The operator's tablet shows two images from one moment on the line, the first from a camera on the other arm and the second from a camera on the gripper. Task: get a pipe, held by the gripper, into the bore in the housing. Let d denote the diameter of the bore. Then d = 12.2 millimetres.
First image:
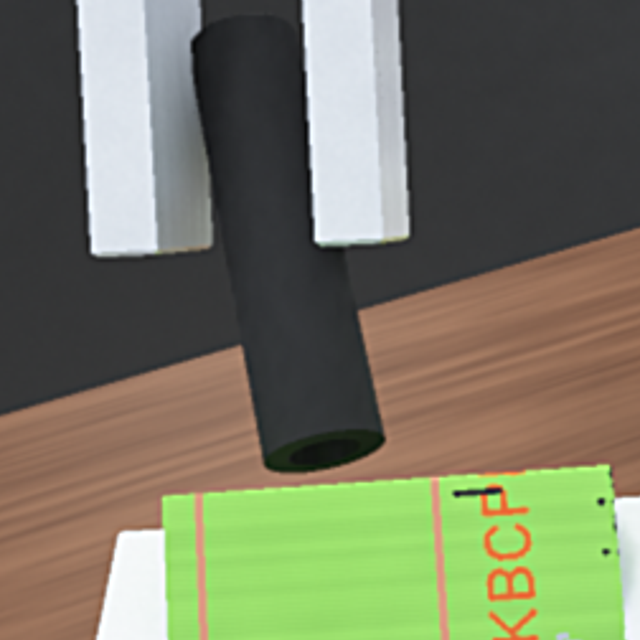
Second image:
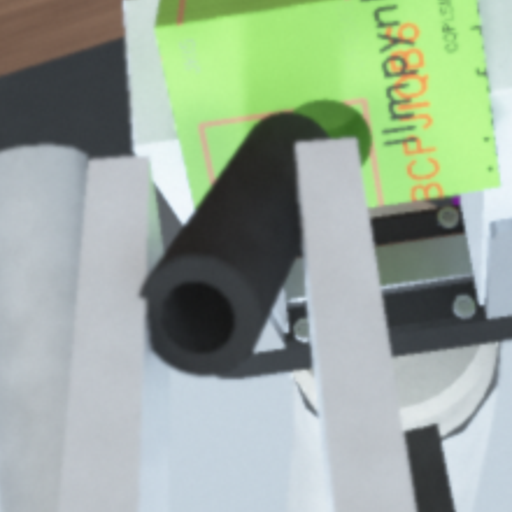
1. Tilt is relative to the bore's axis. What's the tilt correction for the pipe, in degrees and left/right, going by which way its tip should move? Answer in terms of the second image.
10.5° left

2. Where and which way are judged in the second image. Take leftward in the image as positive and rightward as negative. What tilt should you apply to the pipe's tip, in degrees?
10.5°

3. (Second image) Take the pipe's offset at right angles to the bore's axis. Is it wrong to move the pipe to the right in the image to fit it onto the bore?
No

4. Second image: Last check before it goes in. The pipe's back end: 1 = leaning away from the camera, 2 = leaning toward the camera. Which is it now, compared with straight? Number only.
2
